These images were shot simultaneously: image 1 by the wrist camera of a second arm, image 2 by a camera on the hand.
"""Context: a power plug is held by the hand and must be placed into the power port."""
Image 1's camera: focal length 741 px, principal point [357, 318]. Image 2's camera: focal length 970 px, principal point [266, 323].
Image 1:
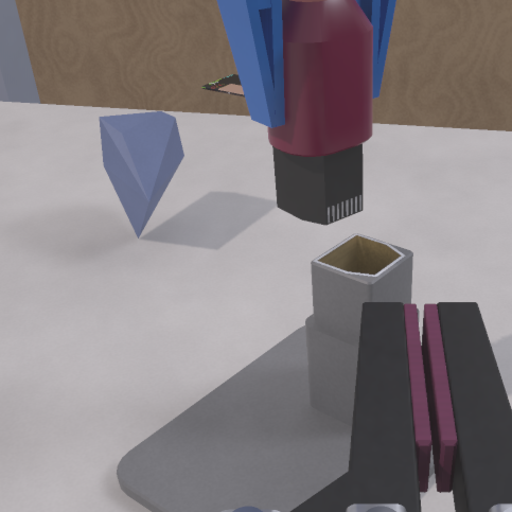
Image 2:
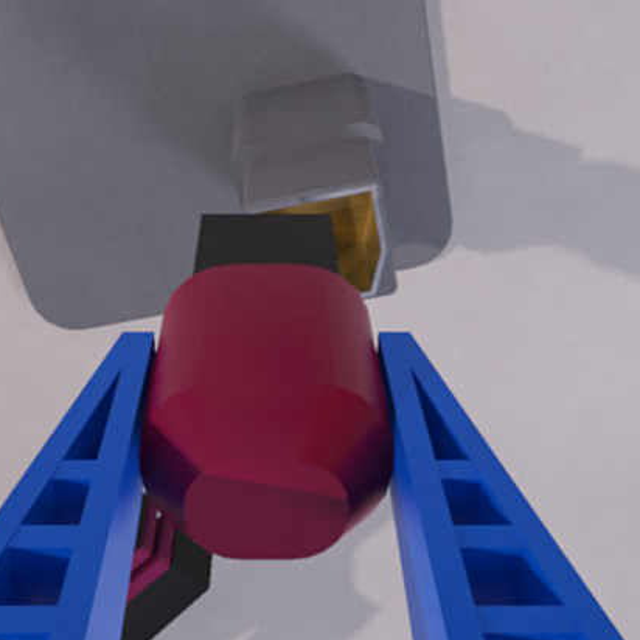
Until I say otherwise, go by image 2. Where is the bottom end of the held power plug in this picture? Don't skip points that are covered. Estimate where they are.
[266, 267]

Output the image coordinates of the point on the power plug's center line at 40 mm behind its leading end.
[266, 490]

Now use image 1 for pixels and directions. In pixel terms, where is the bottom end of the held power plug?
[323, 208]

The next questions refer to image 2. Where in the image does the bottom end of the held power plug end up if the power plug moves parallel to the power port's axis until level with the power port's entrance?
[266, 222]

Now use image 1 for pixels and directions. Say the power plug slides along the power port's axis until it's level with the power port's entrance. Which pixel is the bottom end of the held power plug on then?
[325, 260]

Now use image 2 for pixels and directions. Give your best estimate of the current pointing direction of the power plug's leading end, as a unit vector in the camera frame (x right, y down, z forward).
[0.00, -0.50, 0.86]

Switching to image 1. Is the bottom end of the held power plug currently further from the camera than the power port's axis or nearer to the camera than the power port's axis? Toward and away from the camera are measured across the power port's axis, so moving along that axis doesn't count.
Nearer

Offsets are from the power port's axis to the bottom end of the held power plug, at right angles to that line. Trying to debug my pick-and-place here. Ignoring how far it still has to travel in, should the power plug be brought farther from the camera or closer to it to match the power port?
Farther

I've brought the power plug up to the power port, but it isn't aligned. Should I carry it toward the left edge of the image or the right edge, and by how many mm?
The right edge, 8.3 mm

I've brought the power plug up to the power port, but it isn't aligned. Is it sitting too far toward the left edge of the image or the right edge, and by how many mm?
The left edge, 8.3 mm

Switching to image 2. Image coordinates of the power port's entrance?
[322, 251]

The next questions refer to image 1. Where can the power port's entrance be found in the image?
[362, 256]

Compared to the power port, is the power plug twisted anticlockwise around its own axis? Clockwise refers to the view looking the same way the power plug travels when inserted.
No

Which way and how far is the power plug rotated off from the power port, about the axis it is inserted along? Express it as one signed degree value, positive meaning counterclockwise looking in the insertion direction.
-12°

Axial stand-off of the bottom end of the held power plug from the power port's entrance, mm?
12.8 mm

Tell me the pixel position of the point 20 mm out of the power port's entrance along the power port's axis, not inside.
[362, 173]

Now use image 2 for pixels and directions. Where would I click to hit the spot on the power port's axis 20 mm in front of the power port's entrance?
[331, 329]

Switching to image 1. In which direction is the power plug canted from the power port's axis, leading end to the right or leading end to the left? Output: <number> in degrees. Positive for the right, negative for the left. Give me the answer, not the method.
0
